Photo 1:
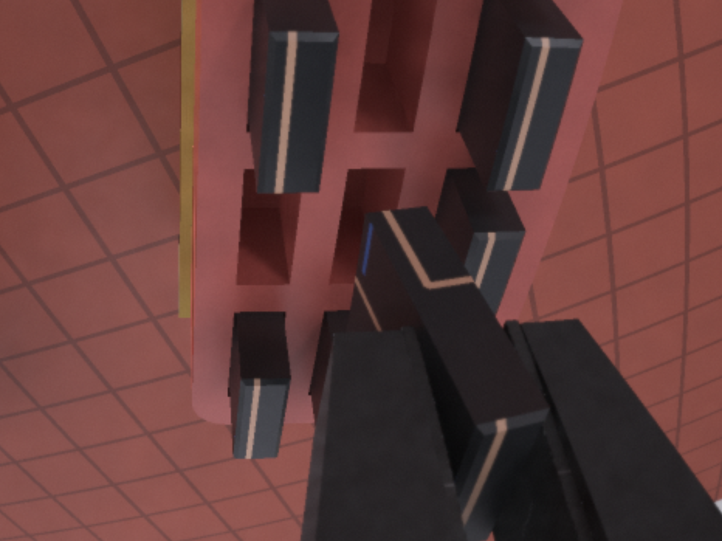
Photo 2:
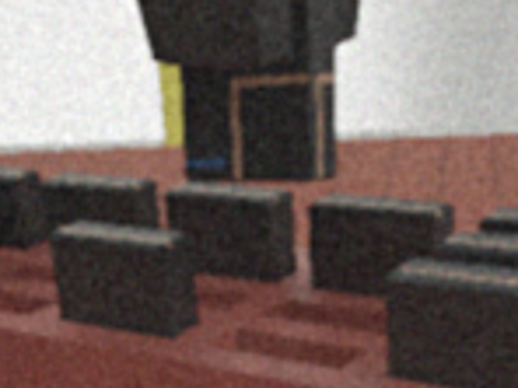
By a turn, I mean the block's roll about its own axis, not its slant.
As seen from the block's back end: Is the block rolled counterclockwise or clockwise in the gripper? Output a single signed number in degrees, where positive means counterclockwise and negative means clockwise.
0
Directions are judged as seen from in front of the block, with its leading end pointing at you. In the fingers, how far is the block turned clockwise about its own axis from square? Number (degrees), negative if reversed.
0
